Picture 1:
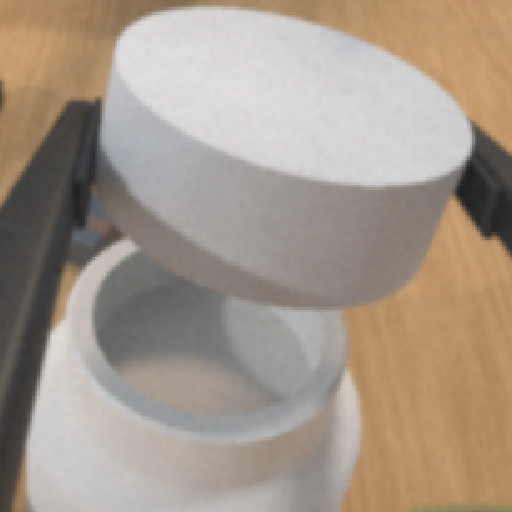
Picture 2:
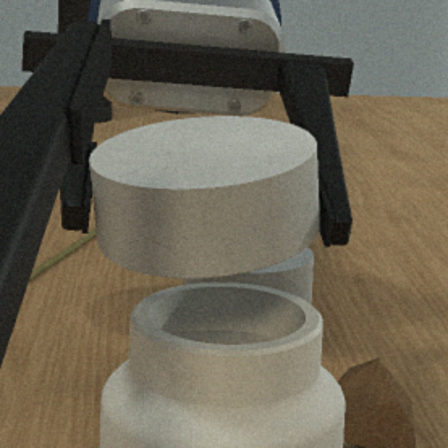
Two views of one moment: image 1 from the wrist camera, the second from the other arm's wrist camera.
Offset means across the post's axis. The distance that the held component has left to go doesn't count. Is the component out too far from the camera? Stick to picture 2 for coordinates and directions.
No
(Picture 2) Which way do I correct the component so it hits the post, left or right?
right
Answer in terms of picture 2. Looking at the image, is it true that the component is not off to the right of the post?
Yes
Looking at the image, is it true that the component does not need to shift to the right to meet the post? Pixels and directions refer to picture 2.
No
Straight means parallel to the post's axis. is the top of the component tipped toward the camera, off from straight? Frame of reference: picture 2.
yes
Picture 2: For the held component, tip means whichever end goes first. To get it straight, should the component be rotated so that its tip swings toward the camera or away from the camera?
Toward the camera
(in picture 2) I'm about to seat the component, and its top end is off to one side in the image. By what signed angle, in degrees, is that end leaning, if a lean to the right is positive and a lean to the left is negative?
-5°
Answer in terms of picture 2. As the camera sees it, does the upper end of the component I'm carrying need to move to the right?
Yes
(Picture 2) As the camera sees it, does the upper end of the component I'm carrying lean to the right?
No
